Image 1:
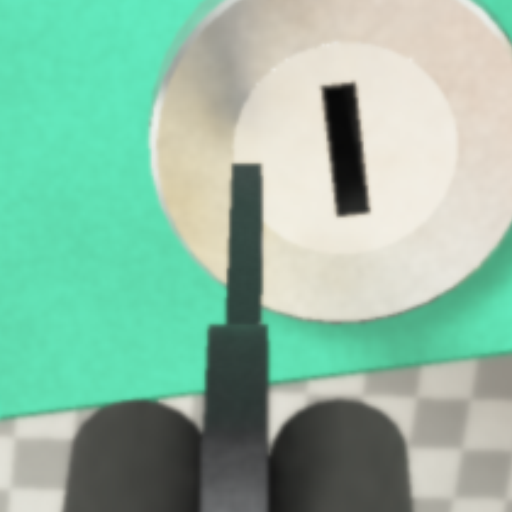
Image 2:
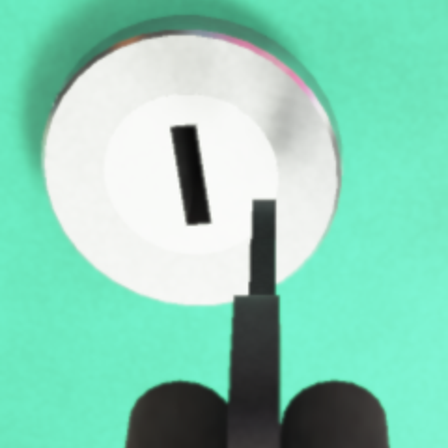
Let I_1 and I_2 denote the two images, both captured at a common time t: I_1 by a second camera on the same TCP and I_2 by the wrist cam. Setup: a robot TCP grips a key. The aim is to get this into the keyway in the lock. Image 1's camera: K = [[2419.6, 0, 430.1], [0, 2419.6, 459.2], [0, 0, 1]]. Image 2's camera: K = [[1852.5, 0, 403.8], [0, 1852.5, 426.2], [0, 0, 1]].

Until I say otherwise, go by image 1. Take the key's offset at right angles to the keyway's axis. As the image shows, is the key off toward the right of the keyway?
No
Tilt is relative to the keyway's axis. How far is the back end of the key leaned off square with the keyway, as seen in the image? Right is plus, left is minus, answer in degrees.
-3°
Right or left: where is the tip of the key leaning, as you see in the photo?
right
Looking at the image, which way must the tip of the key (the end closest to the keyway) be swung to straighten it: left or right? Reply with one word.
left
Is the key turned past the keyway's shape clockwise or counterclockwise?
clockwise
